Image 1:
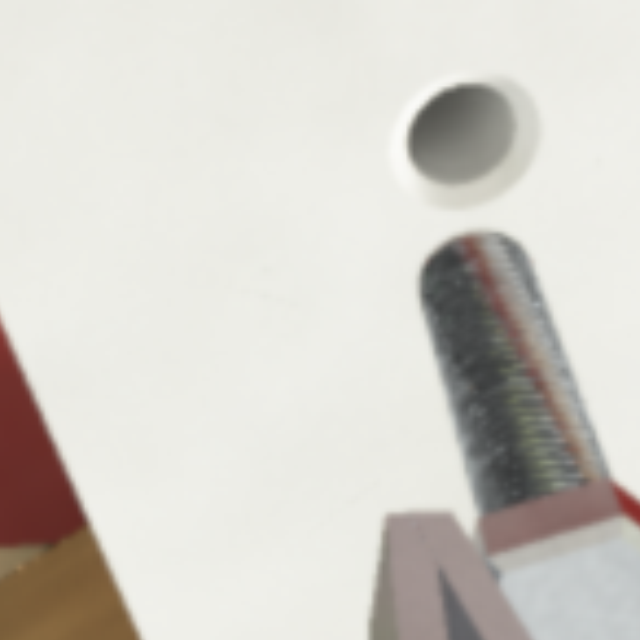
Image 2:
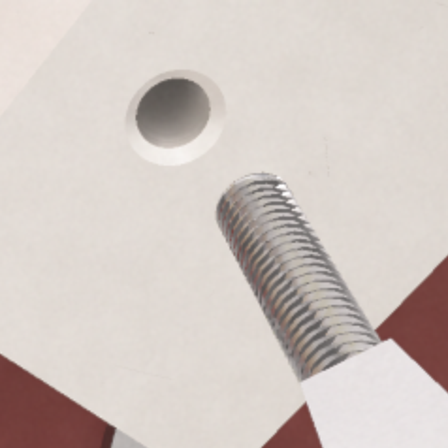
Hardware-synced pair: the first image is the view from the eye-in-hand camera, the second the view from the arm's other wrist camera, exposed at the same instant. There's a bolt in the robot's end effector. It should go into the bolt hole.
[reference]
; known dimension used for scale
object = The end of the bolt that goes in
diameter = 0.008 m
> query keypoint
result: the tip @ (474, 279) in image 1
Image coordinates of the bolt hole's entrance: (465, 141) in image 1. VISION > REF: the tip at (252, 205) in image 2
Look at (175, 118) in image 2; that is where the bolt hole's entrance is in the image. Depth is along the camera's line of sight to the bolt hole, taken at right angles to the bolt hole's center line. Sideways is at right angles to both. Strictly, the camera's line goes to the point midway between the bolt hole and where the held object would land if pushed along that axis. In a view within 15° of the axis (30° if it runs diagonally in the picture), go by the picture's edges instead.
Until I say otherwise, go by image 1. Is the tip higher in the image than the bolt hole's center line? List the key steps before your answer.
Tip at (474, 279), bolt hole at (465, 141)
Gap along the axis ≈ 19.4 mm
Pushed straight in, it lands at (405, 174)
Its miss has a component of 33.6 px down in the image
Scale that way ≈ 12.71 px/mm
Offset = 33.6 / 12.71 = 2.6 mm
So: No
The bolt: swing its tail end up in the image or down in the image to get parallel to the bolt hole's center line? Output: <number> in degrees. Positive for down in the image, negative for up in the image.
0
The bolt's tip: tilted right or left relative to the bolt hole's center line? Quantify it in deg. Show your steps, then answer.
Tip at (474, 279)
30 mm back along its center line: (538, 478)
If it were straight, that would be at (609, 482)
The difference has a component of 69.8 px left
At about 16.67 px/mm, that's 69.8 / 16.67 = 4.2 mm
Its tail end leans asin(4.2 / 30) = 8° that way, so its tip points right
So: Right, 8°
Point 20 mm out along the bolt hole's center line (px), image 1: (543, 247)
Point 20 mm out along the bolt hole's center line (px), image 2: (214, 186)
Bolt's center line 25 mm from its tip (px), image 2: (327, 340)
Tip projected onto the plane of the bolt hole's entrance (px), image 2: (211, 137)
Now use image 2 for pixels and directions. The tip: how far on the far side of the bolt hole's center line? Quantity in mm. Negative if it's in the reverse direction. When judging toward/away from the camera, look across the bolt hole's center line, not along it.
4.3
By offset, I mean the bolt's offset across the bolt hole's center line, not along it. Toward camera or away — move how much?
4.3 mm toward the camera.
